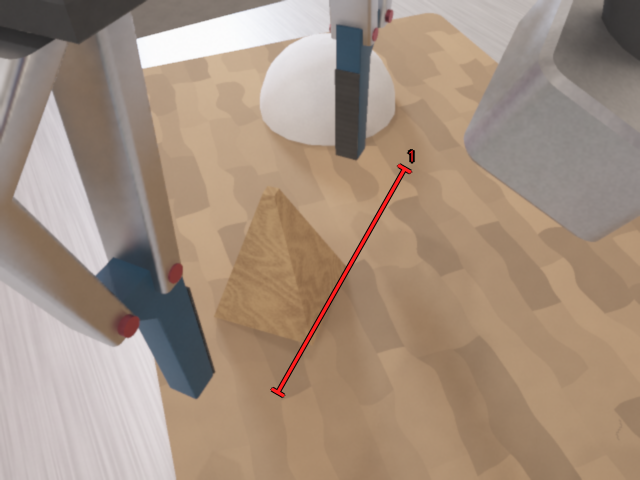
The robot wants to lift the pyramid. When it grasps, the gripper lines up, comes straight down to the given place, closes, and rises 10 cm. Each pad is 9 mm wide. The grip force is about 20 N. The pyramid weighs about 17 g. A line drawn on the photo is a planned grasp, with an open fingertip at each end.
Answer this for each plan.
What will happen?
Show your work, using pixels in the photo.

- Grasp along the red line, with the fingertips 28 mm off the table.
Open fingertips: [277, 392] and [404, 168]
Way in: clear.
Between the pads: nothing. They close 12 mm to the side of it.
Answer: The fingers miss it, and close on air.
